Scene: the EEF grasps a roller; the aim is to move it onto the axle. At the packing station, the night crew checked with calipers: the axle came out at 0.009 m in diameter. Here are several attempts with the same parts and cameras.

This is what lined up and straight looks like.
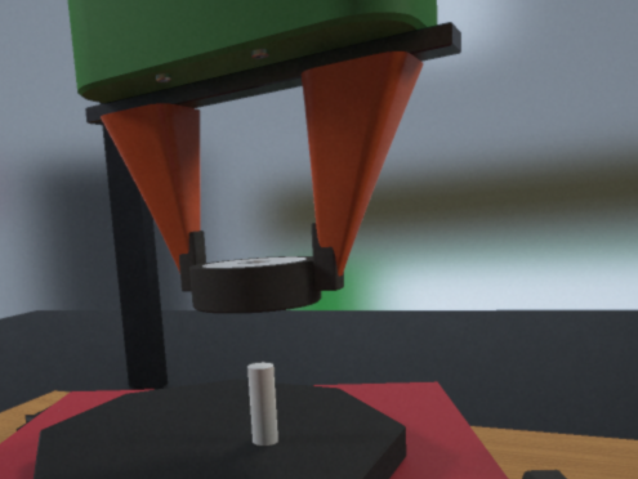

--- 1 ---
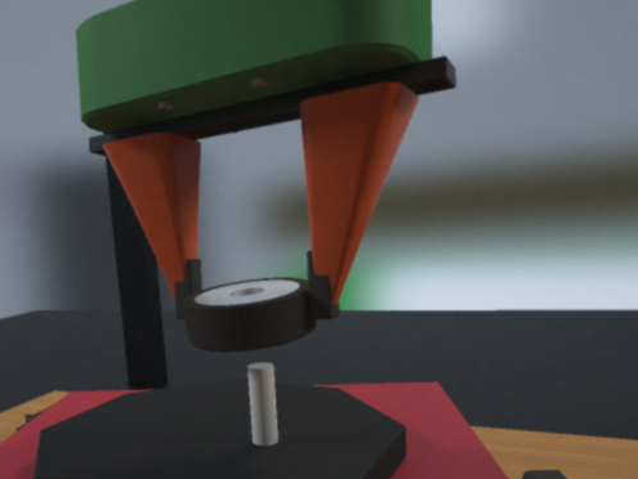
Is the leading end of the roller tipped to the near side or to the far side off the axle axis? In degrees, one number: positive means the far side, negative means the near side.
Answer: 4
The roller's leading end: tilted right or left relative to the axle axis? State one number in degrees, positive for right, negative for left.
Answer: 4
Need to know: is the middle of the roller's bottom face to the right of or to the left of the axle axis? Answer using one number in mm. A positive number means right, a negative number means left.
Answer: -2.1
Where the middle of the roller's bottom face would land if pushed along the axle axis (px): (254, 368)
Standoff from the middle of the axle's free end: 12.8 mm

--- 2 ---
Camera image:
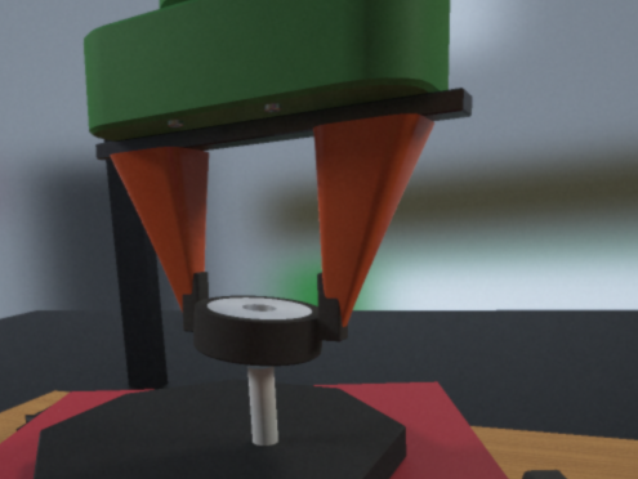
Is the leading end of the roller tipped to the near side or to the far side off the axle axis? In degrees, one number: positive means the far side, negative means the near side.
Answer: 3
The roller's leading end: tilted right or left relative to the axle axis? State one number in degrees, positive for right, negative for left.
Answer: -7
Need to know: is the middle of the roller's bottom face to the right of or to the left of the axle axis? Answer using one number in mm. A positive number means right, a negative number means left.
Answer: -1.0
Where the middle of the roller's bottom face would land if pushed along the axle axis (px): (257, 367)
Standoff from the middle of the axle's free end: 6.9 mm

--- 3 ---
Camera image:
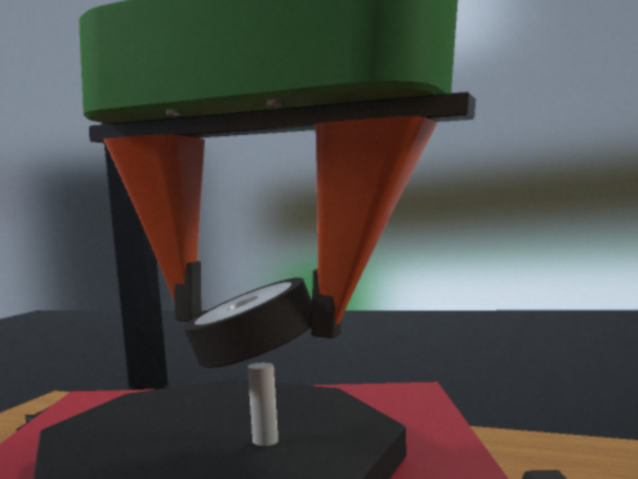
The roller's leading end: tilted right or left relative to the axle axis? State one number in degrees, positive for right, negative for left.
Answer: 18
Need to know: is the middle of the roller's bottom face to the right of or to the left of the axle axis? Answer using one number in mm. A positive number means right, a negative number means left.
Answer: -0.3
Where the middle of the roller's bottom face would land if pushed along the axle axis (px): (259, 367)
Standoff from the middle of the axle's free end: 9.4 mm

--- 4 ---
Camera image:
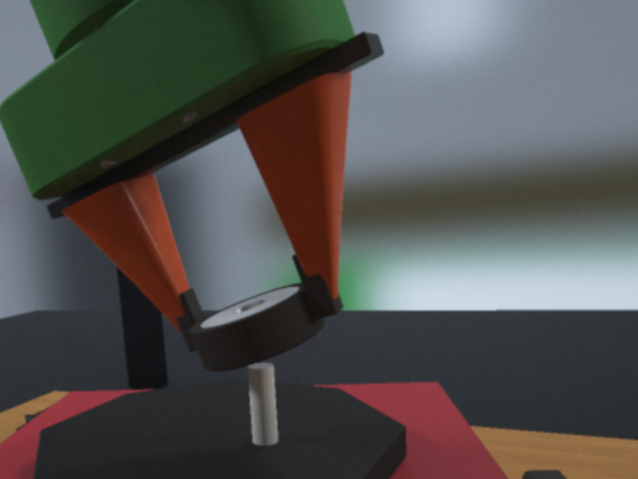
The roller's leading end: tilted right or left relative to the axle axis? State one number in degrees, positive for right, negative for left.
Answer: 17
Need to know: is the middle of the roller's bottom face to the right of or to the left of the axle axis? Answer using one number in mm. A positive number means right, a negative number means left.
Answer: 1.7
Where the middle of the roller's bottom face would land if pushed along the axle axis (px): (265, 368)
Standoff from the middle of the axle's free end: 8.2 mm

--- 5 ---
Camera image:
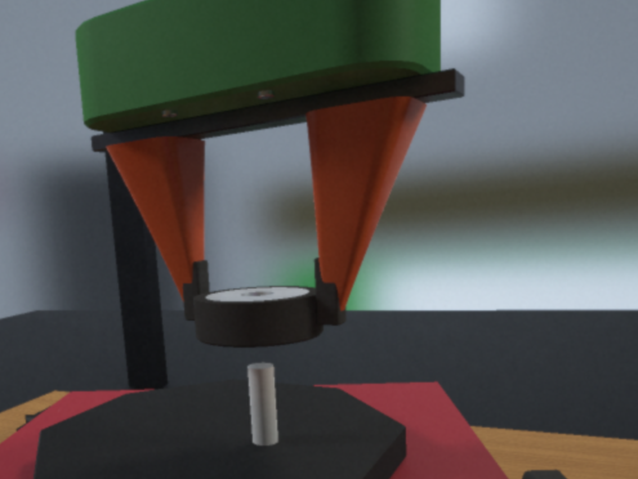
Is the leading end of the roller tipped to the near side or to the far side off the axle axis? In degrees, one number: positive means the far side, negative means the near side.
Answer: 0
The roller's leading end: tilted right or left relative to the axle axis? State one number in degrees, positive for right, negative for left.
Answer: -1
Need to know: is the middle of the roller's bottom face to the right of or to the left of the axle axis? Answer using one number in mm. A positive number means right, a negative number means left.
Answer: 0.2
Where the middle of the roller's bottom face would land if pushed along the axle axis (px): (261, 365)
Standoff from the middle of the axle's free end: 11.1 mm

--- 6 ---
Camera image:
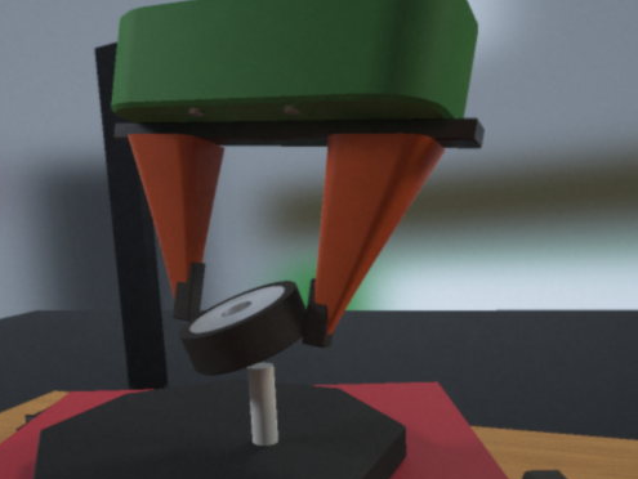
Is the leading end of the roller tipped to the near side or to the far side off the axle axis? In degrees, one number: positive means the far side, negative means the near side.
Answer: 6
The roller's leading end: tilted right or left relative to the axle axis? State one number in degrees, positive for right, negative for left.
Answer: 19
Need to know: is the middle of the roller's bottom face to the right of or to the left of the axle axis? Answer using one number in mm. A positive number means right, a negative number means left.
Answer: -2.3
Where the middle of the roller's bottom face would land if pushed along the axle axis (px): (254, 365)
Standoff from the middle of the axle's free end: 7.5 mm

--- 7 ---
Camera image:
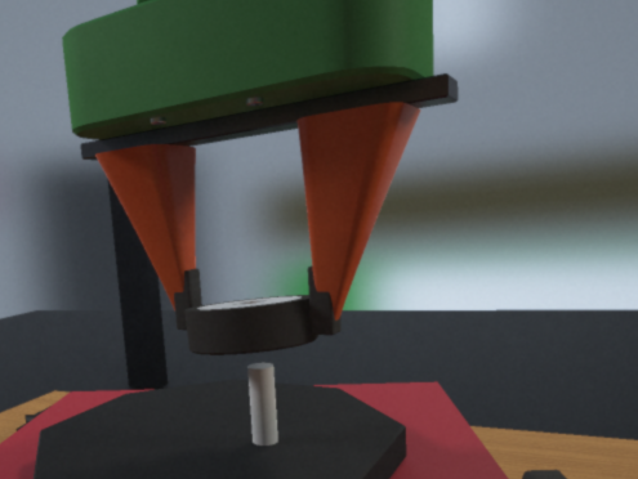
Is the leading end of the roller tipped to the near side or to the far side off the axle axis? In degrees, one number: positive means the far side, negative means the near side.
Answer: -4
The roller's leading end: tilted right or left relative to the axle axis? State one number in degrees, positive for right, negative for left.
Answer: 2
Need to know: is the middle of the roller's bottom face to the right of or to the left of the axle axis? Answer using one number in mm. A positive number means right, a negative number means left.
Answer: -1.9
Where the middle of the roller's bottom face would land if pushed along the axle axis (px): (255, 369)
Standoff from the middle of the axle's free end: 8.8 mm
